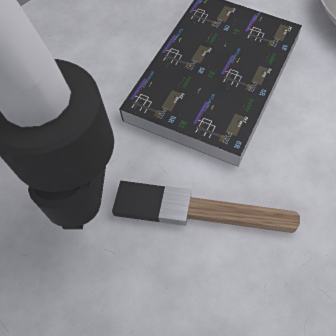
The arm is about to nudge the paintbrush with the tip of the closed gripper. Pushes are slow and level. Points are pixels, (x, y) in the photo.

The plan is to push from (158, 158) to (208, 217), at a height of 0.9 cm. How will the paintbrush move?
It slides along with almost no turn.
